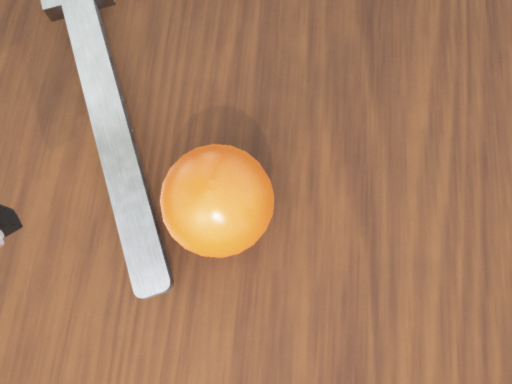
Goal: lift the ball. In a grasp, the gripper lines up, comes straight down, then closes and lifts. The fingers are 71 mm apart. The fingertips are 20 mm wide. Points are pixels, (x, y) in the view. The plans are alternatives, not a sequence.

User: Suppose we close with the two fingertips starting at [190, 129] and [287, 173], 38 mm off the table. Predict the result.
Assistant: It slips out as the fingers close.

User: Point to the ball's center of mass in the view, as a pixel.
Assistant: [217, 201]

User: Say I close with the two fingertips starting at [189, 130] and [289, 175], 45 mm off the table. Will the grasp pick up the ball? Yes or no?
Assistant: No
